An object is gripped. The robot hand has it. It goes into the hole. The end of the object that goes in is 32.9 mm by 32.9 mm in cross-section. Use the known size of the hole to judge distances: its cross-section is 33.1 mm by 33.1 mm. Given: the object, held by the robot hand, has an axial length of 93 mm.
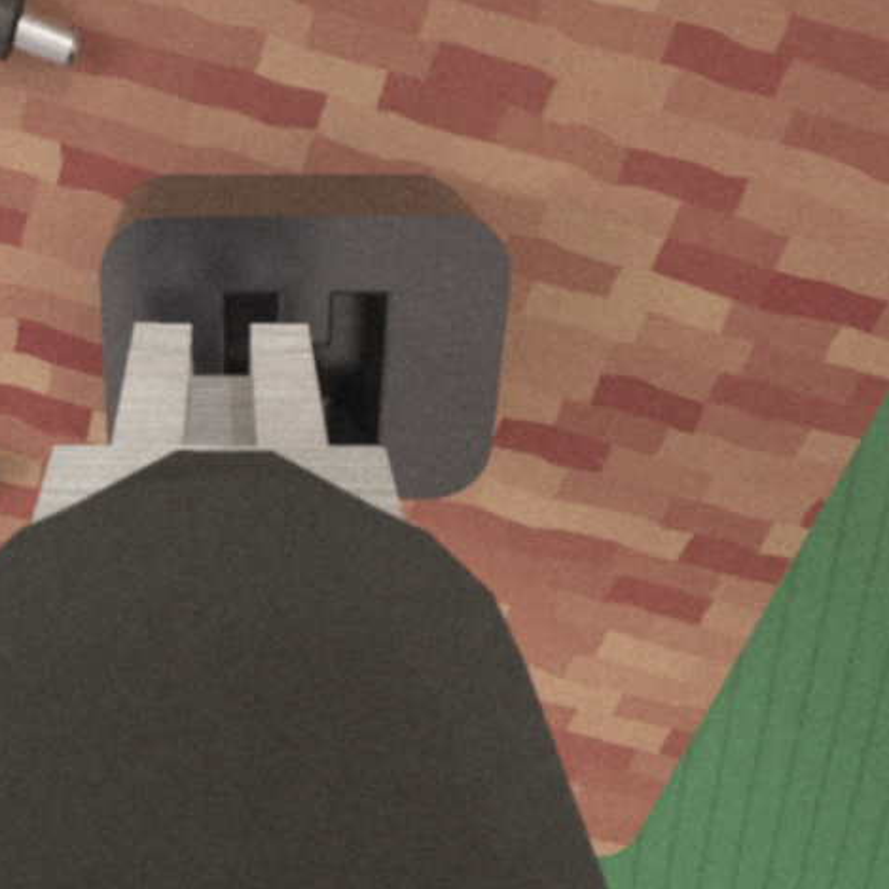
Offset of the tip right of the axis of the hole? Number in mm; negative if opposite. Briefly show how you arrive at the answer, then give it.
Tip at [220, 400], hole at [303, 374]
Gap along the axis ≈ 11.4 mm
Pushed straight in, it lands at [221, 380]
Its miss has a component of 83.1 px left
Scale that way ≈ 4.83 px/mm
Offset = 83.1 / 4.83 = 17.2 mm
=> -17.2
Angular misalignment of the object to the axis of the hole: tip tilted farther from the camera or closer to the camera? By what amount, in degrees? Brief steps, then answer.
Tip at [220, 400]
10 mm back along its center line: [220, 422]
If it were straight, that would be at [220, 418]
The difference has a component of 3.5 px farther from the camera
At about 4.89 px/mm, that's 3.5 / 4.89 = 0.7 mm
Its back end leans asin(0.7 / 10) = 4° that way, so its tip points closer to the camera
=> 4° closer
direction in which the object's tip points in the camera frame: [0.01, -0.51, 0.86]
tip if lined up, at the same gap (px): [307, 393]
